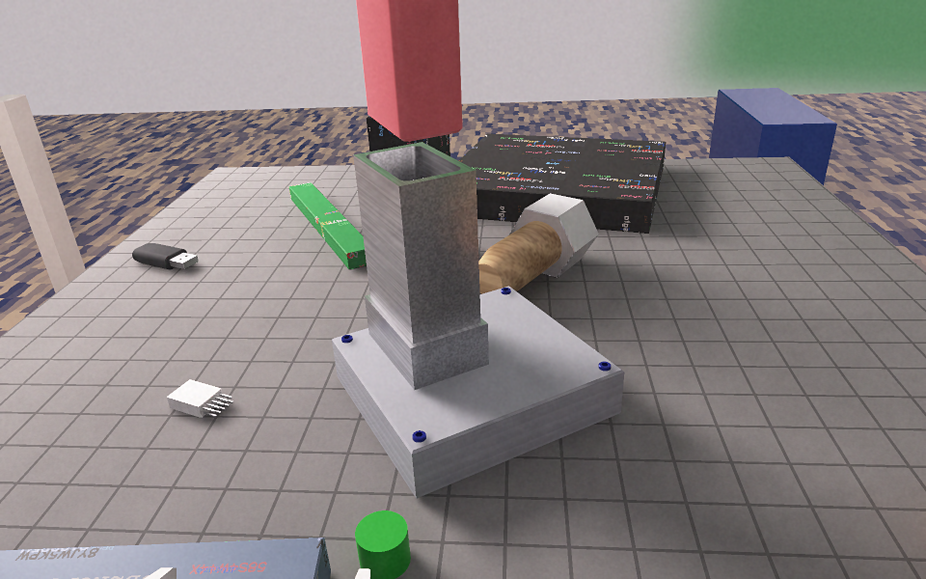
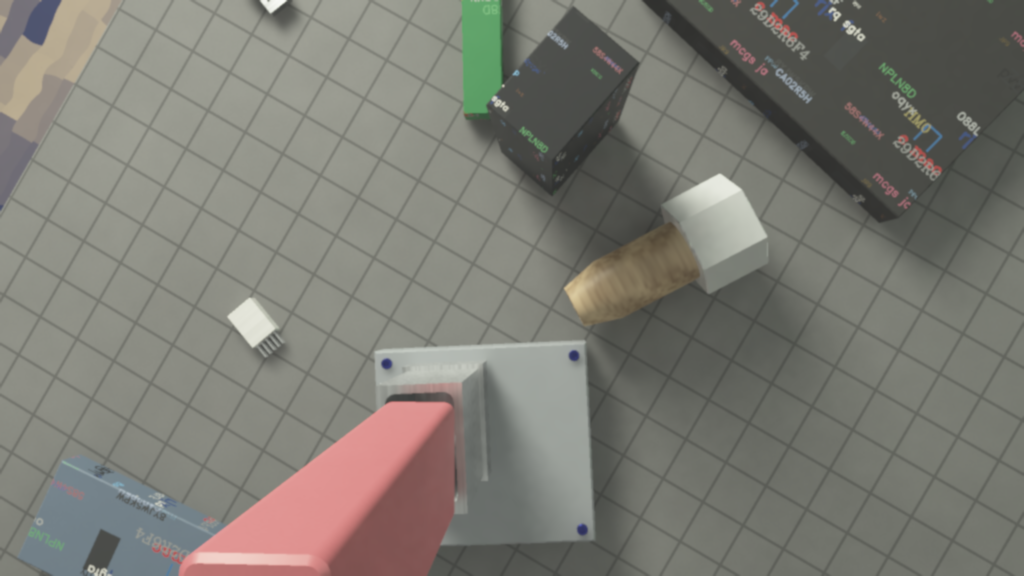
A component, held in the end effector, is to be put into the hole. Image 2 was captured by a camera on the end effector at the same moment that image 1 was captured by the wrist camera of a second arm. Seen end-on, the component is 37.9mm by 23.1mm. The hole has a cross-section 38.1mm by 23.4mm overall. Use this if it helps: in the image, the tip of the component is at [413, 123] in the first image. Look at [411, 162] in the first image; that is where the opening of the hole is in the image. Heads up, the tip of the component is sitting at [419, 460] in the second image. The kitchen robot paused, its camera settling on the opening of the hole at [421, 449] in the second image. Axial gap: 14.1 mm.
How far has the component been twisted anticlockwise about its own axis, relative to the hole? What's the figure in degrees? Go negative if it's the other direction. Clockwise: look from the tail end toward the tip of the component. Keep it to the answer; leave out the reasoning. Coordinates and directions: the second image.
-3
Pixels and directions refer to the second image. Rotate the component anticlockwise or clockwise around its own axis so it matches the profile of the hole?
Anticlockwise
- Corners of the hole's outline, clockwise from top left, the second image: [384, 394], [453, 391], [458, 505], [389, 507]
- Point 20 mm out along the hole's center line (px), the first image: [407, 107]
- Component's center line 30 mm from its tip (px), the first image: [407, 35]
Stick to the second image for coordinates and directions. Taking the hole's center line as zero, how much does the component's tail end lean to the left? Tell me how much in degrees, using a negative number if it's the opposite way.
1
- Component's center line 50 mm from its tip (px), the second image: [386, 503]
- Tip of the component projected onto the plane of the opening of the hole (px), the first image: [416, 162]
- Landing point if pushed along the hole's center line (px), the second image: [425, 452]
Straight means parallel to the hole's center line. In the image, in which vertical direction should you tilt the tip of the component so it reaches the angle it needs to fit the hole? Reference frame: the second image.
Down
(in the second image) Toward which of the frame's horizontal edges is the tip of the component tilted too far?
Toward the top edge
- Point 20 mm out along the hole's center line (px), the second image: [411, 460]
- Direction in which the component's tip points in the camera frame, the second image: [0.06, -0.02, 1.00]
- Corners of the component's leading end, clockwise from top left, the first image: [370, 116], [421, 107], [461, 132], [404, 142]
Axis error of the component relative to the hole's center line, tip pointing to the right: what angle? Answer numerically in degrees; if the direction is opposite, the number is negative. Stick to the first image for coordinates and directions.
0
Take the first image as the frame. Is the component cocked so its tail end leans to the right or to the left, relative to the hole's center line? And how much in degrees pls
0°
